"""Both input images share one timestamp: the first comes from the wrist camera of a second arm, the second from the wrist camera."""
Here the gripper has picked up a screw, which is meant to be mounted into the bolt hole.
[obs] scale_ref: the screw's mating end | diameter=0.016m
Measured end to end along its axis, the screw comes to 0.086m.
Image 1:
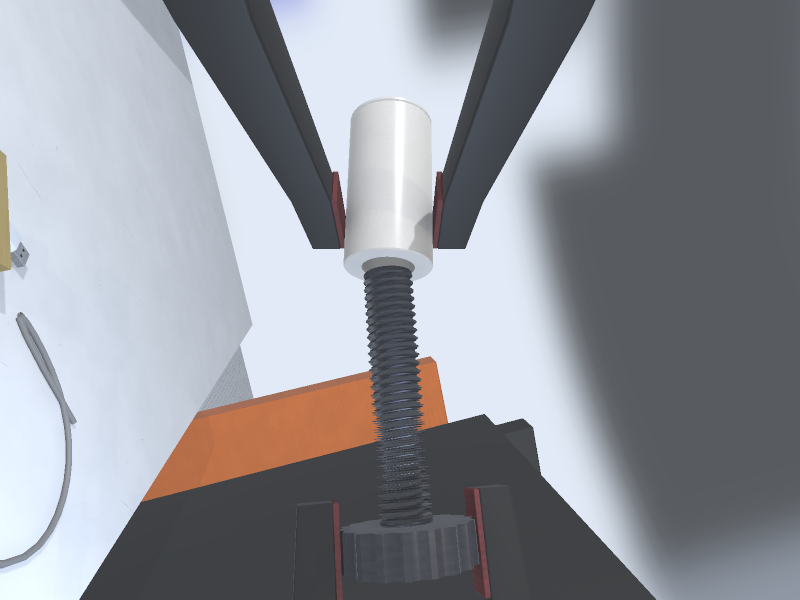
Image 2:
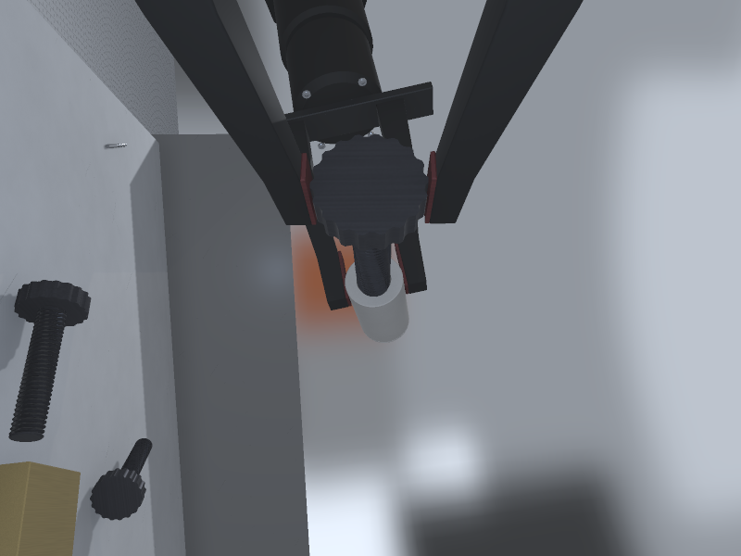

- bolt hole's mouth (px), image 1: (388, 267)
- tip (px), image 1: (387, 273)
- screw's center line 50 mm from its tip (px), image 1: (399, 433)
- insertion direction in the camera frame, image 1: [0.01, -0.94, 0.34]
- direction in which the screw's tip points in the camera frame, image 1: [-0.08, -0.96, 0.27]
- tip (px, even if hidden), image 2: (373, 282)
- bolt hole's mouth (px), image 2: (373, 279)
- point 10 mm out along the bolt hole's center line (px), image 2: (371, 270)
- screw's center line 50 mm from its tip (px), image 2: (371, 233)
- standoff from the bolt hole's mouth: 1 mm
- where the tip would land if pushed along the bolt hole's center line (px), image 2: (373, 283)
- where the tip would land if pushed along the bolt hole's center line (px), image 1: (387, 270)

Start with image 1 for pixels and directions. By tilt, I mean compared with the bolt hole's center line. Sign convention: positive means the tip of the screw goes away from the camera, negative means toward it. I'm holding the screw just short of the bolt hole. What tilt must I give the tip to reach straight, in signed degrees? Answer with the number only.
4

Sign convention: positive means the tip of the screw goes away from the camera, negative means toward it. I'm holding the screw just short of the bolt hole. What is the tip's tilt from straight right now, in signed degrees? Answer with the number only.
-4

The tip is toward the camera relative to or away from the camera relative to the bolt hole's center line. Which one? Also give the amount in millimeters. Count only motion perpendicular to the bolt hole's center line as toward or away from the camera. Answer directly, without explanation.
away, 2 mm

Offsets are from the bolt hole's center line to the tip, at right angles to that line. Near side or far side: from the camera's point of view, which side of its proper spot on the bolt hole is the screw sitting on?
Far side

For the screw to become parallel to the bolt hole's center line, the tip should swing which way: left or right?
right
